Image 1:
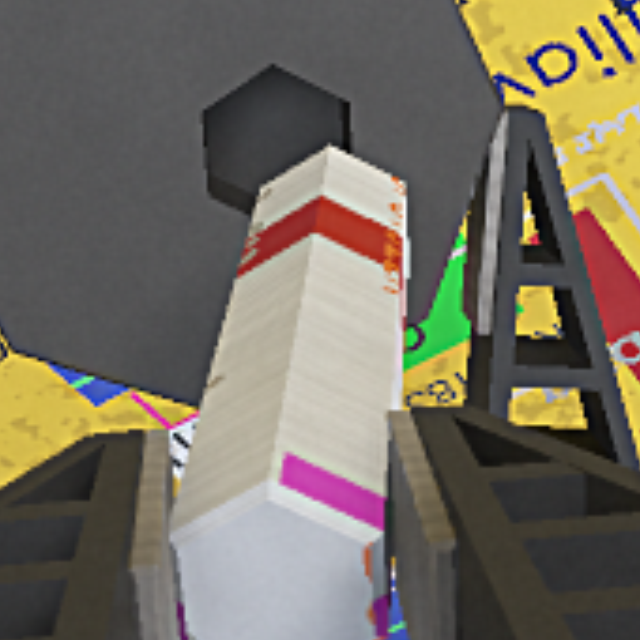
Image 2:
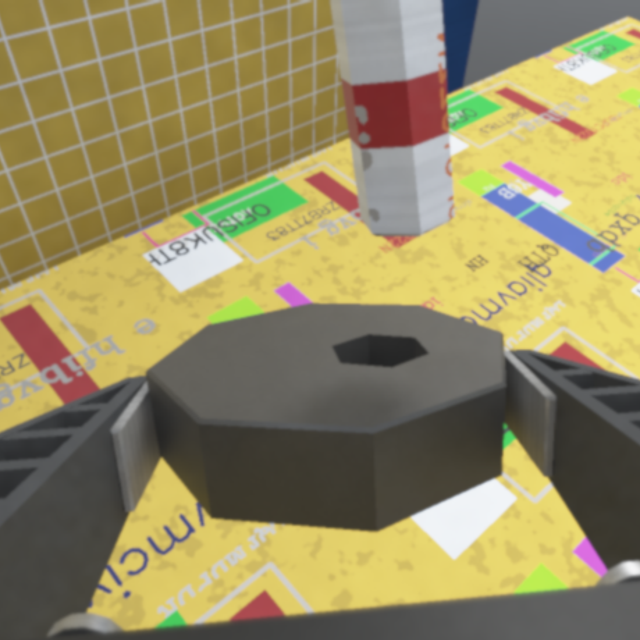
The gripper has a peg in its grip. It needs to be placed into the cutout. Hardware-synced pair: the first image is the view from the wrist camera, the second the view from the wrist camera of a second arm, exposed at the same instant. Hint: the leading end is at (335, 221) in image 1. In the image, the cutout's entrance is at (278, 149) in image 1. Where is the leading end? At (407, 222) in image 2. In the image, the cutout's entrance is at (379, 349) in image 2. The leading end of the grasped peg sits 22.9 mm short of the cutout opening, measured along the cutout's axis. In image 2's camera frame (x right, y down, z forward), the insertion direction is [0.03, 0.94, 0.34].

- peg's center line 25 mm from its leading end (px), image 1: (318, 330)
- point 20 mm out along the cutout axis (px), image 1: (285, 181)
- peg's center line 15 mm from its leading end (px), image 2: (397, 128)
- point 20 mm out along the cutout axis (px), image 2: (376, 238)
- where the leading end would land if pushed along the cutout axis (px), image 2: (409, 353)
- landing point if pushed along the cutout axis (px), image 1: (321, 180)
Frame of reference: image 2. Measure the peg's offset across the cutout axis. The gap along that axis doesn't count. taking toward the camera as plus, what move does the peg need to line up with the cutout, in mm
-2.5 mm
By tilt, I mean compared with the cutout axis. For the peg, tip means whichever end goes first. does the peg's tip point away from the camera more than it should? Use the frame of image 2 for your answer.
yes
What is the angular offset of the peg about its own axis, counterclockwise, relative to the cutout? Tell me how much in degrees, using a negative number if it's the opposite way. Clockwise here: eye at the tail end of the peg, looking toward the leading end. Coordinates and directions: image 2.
0
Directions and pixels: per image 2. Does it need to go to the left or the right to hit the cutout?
left
